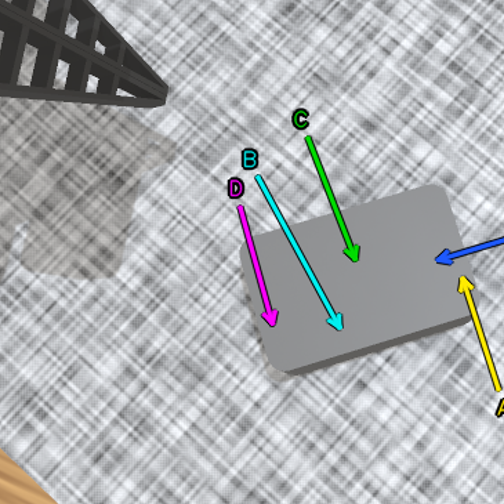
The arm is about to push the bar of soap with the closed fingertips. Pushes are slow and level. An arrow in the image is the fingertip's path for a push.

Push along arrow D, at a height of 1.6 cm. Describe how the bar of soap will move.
It slides, and turns counterclockwise by about 30° (seen from above).
